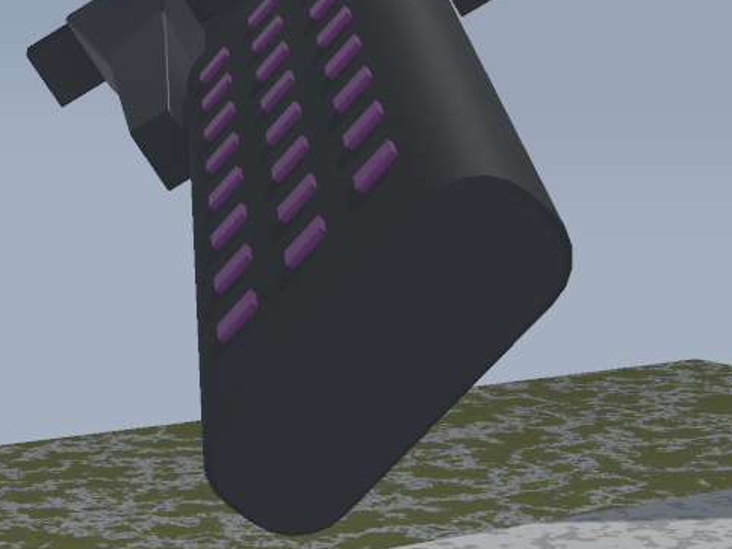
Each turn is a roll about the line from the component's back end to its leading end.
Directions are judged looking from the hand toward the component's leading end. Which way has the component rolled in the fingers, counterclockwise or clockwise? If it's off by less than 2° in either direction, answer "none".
Clockwise
